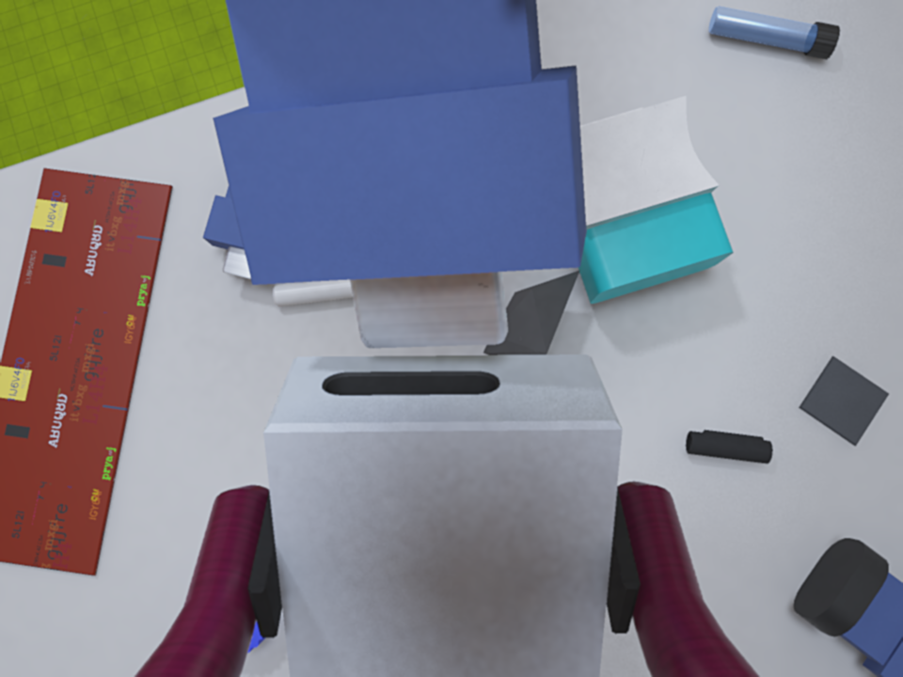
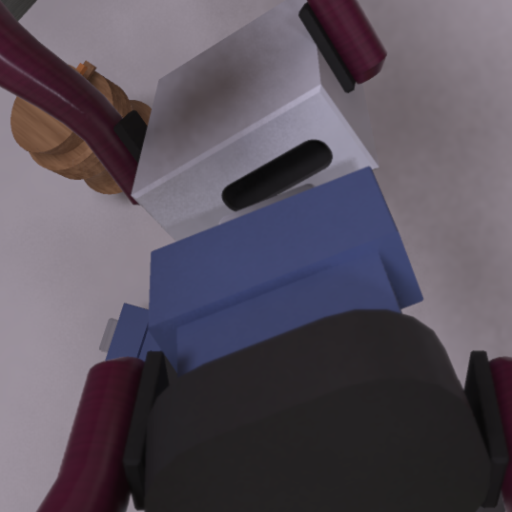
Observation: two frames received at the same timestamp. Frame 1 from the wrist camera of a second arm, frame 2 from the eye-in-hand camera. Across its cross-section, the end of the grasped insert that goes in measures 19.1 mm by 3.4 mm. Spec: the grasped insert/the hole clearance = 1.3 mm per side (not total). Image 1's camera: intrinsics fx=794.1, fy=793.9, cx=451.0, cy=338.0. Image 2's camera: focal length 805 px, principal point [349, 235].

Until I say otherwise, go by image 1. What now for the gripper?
Tilt the grasped insert's tail end 7 degrees right, pivoting on its leading end. Twist it 13 degrees counterclockwise, as seen from its tail end. Move the grasped insert 3 mm left and 2 mm toward the camera. Then guide it straight in.
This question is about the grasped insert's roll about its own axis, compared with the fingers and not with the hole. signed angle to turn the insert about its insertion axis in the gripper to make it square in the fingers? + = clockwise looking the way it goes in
+20°
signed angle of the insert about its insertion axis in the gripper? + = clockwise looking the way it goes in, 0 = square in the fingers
-20°
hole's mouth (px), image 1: [411, 382]
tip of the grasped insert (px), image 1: [434, 341]
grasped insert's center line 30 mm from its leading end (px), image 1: [398, 98]
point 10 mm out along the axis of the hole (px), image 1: [409, 309]
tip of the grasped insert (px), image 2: [268, 206]
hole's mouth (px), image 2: [276, 176]
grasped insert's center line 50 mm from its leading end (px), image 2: [307, 406]
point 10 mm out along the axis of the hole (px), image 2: [276, 208]
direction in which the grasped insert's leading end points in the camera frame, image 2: [-0.18, -0.55, 0.82]
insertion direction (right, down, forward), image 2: [-0.08, -0.61, 0.79]
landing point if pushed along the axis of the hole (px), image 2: [268, 191]
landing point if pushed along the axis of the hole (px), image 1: [434, 376]
